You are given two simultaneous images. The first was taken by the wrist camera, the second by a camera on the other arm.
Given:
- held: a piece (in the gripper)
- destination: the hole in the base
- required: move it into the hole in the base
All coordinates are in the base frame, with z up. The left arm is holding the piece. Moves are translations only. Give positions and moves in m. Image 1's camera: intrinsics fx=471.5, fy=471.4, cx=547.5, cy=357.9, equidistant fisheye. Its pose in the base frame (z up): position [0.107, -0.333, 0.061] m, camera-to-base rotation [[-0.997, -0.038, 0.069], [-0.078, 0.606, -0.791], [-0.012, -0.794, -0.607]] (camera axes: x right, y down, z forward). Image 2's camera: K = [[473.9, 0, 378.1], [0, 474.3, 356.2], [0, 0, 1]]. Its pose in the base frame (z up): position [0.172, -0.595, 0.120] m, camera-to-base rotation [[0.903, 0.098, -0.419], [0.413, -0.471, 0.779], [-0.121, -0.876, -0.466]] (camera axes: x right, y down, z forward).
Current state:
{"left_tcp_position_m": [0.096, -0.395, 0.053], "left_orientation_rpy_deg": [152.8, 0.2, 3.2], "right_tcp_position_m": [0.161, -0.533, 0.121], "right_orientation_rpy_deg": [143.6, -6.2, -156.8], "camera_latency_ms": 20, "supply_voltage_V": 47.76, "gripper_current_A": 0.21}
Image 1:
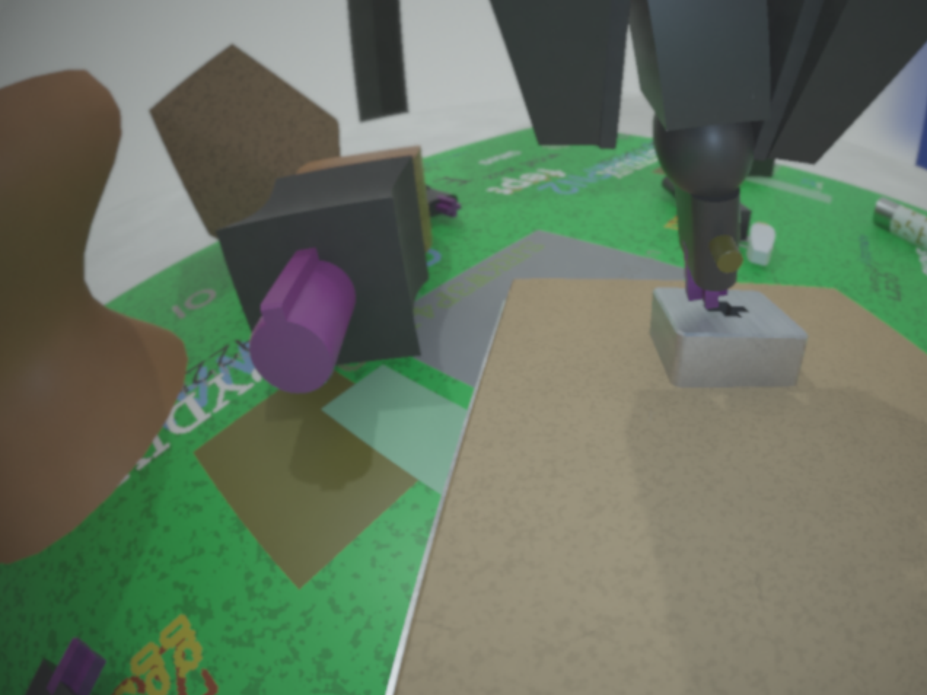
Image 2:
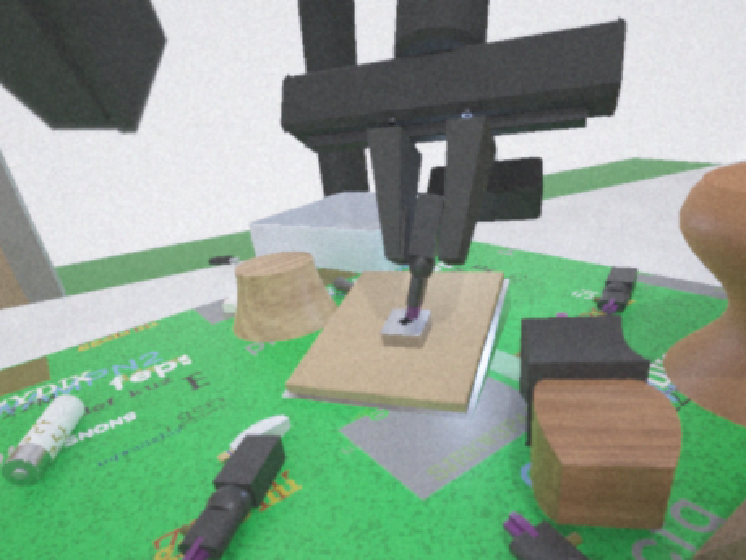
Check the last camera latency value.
20 ms
